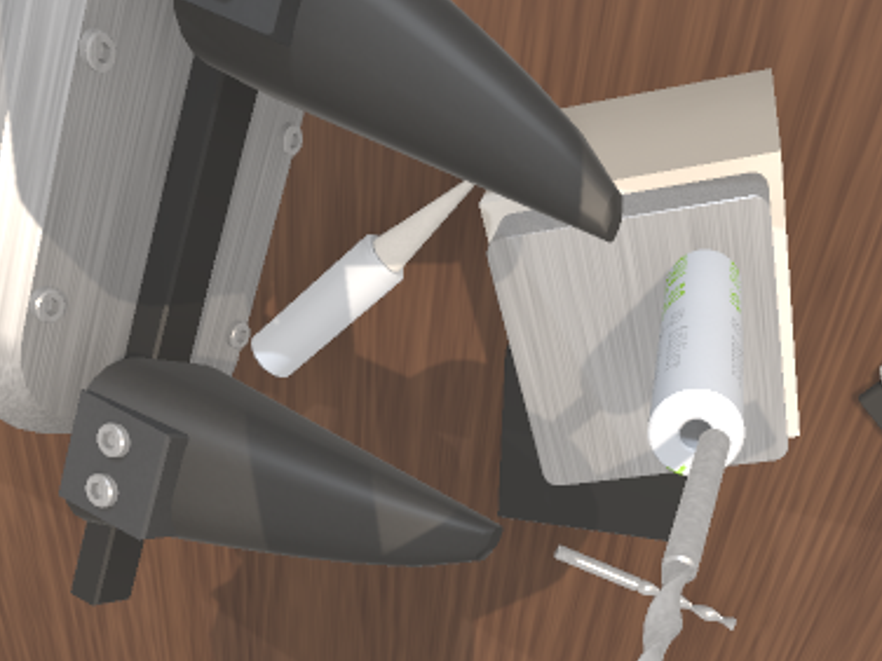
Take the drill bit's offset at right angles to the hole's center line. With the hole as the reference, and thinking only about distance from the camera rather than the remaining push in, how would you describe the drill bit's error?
Closer to the camera than the target
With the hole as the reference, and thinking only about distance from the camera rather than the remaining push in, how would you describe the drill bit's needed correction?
Further from the camera
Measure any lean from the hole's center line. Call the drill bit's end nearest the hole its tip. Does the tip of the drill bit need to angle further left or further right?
Further left
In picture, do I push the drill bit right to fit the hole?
No
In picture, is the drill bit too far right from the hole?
Yes
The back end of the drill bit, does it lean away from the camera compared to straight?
Yes
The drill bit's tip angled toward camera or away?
toward
